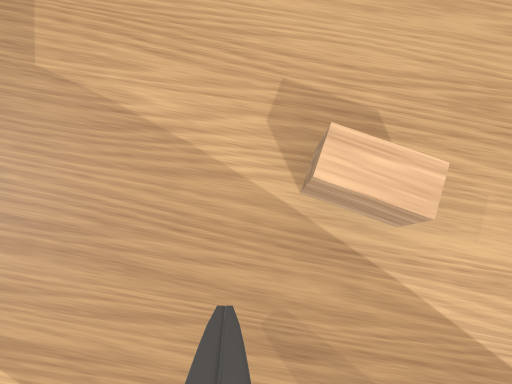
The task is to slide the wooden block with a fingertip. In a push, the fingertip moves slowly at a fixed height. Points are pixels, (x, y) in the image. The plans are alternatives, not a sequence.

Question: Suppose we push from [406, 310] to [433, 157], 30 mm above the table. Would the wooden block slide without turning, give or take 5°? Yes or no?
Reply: No

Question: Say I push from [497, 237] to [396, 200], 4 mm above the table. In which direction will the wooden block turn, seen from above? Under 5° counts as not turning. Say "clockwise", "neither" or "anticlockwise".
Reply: neither

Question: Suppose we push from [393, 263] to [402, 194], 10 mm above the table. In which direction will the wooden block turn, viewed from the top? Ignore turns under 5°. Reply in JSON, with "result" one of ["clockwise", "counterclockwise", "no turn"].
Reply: {"result": "counterclockwise"}

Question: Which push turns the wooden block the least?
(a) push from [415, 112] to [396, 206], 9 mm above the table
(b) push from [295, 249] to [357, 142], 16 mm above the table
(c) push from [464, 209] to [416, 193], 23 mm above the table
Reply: (c)
